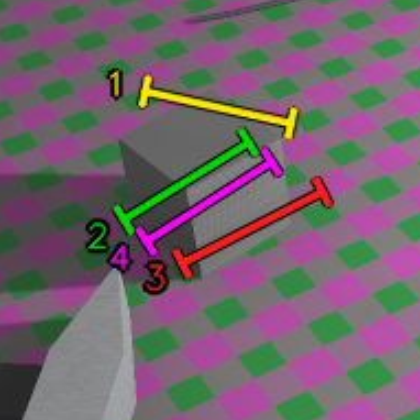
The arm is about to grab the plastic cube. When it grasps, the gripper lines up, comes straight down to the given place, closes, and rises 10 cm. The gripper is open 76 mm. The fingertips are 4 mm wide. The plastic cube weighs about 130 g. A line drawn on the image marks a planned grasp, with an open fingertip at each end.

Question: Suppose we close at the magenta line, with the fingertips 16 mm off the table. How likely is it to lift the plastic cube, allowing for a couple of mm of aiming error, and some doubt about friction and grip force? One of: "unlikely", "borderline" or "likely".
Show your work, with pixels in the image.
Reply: Open fingertips: [146, 241] and [271, 161]
Way in: clear.
The fingers overlap it by 36 mm from their tips.
Width at the pads: 52 mm
Once gripped, the pads press on it head-on.
Weight: about 130 g
Center of mass: [206, 182], 1 mm horizontally from the middle of where it's gripped
The pads can hold that.
Answer: likely
